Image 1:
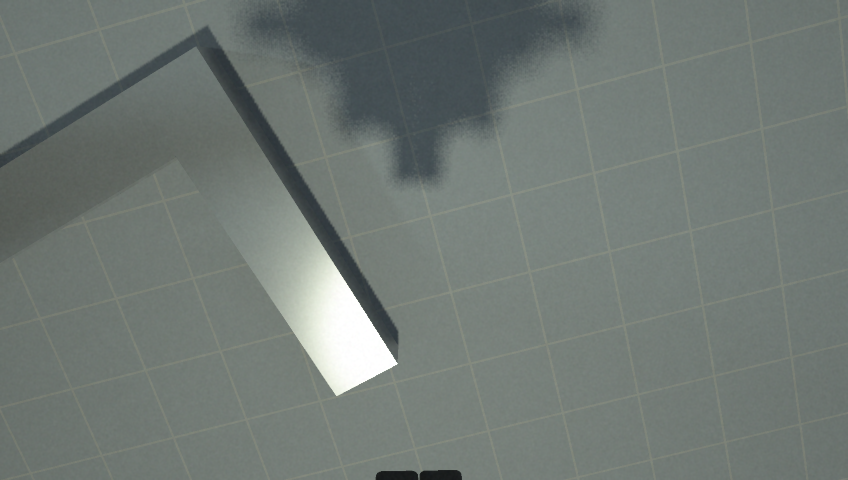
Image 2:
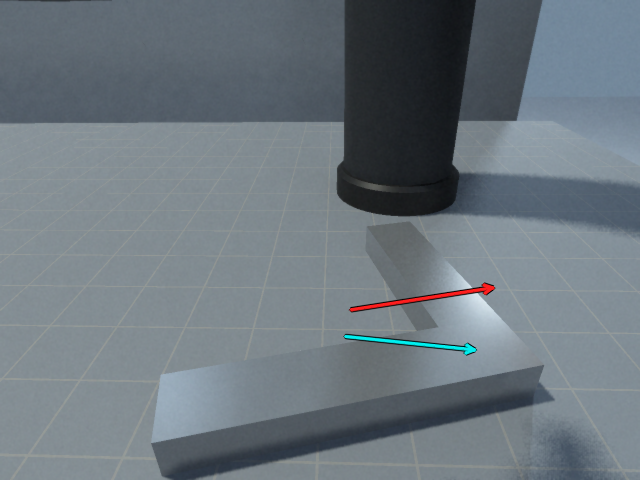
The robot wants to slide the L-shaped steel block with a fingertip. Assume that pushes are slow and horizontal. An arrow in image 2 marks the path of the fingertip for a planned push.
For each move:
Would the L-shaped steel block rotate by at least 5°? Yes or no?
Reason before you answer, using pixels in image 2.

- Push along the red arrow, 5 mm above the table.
Center of mass: (385, 332)
Path: (351, 309) to (492, 287)
Looking along the push, its line passes 21 mm left of the center of mass.
Pushing on the left turns it clockwise.
Answer: Yes
